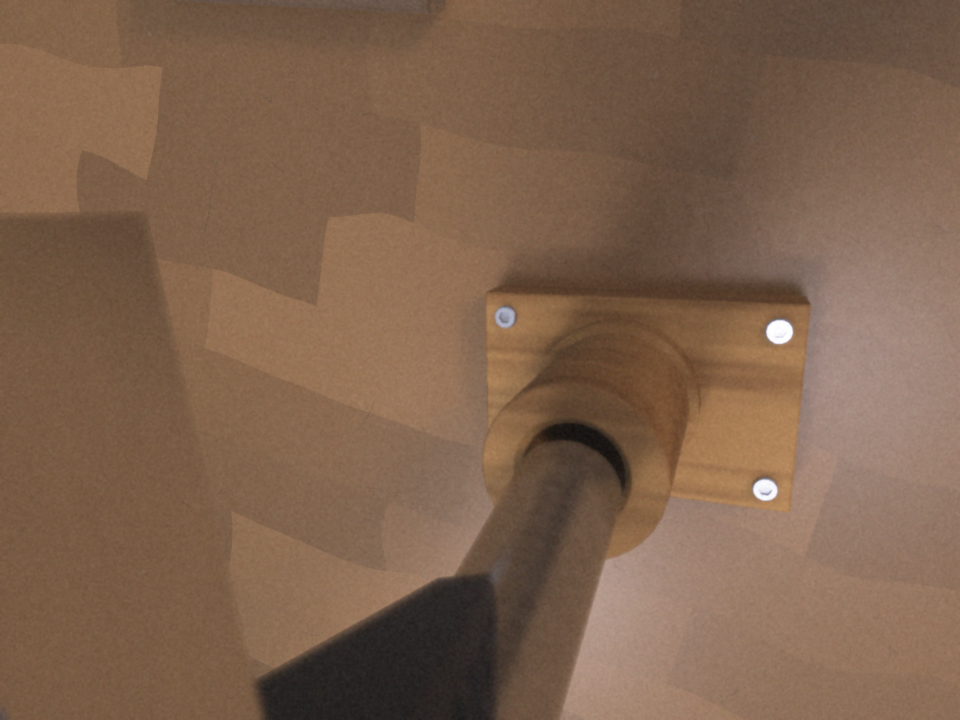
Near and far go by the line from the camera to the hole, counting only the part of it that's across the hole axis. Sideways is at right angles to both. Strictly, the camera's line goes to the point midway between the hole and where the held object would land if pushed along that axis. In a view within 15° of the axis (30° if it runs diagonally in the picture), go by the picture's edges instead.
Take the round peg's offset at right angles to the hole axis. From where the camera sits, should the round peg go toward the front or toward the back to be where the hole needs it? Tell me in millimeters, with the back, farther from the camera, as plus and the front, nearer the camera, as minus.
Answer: -0.9 mm
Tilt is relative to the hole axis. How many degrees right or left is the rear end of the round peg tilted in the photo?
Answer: 4° right.
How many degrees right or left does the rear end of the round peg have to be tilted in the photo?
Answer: 4° left.
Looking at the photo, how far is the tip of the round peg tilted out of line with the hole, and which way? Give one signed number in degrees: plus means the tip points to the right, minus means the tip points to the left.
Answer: -4°
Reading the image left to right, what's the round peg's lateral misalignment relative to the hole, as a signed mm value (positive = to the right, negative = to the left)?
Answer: +0.7 mm
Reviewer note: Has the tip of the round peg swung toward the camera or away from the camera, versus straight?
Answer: The tip has swung 5° toward the camera.
